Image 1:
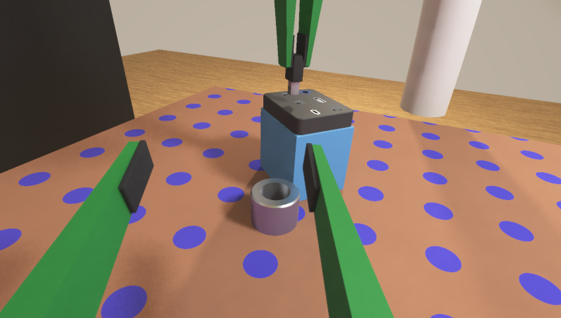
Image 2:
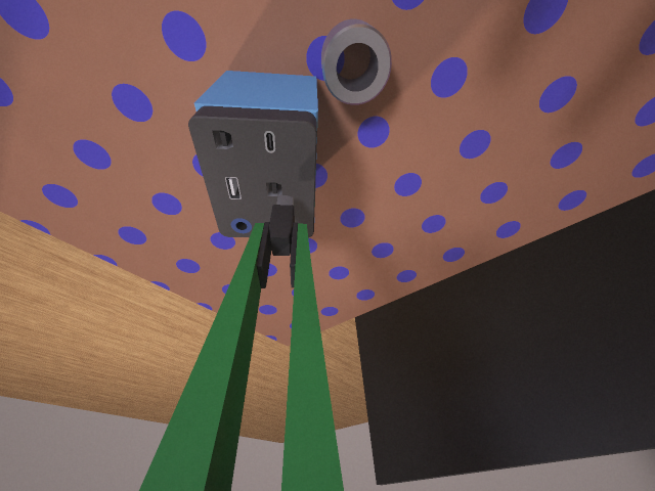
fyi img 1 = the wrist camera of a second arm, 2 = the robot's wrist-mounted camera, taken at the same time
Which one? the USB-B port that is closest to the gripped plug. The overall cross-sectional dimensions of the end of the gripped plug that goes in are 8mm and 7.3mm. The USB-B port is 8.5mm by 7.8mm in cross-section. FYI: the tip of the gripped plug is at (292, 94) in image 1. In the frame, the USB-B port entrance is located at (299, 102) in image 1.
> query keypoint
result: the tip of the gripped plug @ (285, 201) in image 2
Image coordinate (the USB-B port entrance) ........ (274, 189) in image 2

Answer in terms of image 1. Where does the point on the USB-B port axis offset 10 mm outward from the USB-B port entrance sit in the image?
(300, 91)

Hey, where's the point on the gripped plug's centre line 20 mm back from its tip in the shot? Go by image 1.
(294, 70)

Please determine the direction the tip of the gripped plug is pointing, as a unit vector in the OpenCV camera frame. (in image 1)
[-0.04, 0.87, 0.49]

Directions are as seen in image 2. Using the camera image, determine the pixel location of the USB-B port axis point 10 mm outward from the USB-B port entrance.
(272, 200)

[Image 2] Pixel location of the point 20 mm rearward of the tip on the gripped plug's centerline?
(282, 227)

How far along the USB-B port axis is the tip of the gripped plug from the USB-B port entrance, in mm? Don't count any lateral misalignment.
7 mm

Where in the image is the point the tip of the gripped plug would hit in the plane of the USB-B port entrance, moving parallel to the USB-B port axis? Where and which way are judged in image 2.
(286, 193)

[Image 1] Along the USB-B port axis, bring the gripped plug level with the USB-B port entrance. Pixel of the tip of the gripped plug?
(292, 102)

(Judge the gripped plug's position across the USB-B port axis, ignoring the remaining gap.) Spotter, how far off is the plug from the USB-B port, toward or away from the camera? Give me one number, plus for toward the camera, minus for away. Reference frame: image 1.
+1 mm

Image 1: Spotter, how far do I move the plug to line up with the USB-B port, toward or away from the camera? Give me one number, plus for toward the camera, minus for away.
-1 mm

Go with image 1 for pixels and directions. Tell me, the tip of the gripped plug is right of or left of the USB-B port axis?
left

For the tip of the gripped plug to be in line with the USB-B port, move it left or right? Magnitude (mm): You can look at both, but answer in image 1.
7 mm right

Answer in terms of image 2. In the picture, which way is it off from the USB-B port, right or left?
right

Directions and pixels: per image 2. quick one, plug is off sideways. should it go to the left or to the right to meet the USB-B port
to the left
